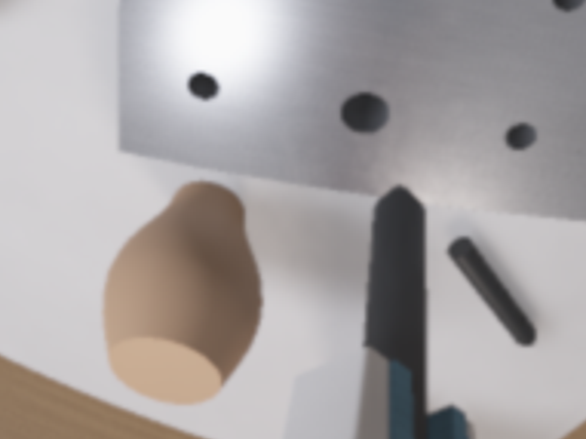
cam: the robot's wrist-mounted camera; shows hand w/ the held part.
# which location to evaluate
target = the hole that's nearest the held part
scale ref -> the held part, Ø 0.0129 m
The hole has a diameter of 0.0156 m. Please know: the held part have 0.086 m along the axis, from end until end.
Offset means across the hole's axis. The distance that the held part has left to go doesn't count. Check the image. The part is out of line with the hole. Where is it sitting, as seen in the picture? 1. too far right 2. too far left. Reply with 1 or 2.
1
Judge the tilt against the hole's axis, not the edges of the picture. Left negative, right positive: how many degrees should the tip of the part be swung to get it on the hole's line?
-3°
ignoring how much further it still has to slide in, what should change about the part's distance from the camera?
make it farther
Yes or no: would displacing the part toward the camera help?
No
